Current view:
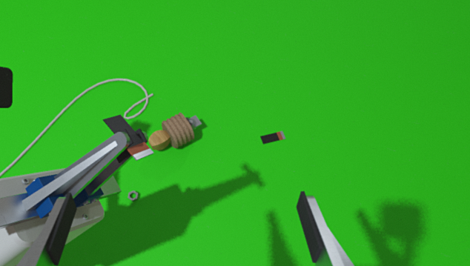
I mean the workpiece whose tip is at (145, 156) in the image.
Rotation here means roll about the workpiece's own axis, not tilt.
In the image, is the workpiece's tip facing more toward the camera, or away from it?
toward
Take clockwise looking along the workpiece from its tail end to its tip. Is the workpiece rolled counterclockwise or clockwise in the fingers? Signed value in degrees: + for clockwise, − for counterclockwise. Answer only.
20
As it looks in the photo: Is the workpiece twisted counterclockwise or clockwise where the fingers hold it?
counterclockwise
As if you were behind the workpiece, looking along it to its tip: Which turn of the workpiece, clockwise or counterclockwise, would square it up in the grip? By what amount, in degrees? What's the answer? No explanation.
20° counterclockwise
